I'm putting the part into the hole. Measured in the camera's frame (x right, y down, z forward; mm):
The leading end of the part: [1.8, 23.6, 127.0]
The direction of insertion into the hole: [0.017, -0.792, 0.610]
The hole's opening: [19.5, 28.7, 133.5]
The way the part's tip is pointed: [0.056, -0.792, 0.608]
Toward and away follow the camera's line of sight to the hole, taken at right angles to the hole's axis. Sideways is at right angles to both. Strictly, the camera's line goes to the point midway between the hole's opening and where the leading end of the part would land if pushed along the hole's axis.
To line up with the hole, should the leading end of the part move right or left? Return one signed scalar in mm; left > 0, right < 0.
-17.0

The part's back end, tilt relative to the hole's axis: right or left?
left

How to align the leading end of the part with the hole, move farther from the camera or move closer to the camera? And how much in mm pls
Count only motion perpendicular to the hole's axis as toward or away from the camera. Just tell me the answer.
farther, 9.7 mm
